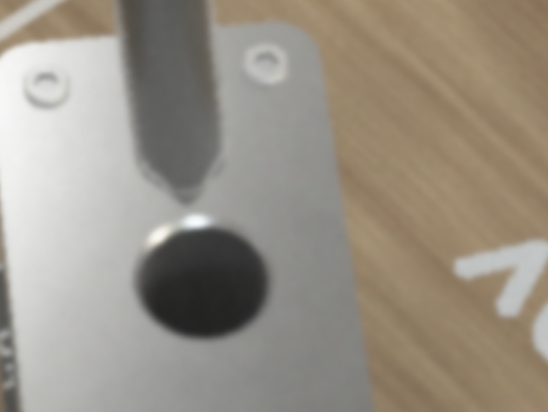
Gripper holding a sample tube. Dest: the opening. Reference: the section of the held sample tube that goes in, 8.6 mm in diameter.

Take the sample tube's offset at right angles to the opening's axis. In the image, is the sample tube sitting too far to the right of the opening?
No
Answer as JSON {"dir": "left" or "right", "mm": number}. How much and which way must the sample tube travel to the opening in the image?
{"dir": "right", "mm": 1.7}
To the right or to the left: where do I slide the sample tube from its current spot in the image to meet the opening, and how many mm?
To the right, 1.7 mm
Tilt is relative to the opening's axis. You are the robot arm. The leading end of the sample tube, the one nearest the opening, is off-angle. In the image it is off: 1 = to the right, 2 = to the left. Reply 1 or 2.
1
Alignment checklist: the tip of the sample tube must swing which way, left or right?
left
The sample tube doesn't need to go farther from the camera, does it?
No, it doesn't.
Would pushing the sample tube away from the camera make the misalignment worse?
Yes
